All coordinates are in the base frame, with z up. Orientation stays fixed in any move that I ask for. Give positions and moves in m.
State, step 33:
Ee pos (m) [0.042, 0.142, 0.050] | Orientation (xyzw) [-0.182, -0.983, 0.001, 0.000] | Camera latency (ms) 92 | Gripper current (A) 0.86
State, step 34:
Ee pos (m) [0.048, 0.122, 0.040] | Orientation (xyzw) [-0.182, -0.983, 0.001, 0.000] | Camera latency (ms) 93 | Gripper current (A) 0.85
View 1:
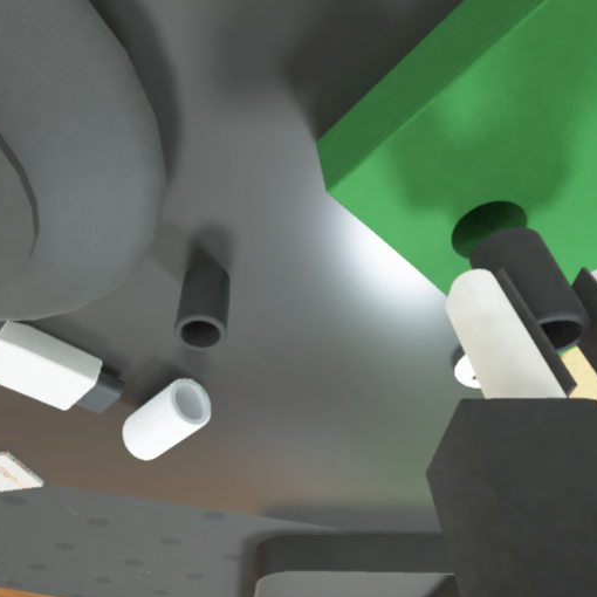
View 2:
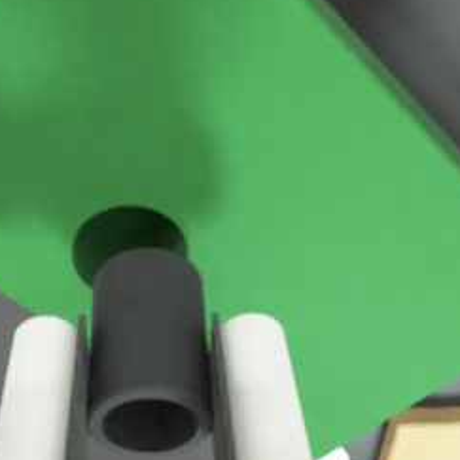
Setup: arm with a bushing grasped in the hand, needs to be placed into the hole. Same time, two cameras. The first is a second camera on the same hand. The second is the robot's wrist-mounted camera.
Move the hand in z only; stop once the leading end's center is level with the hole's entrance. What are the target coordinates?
[0.048, 0.122, 0.035]

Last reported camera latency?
93 ms
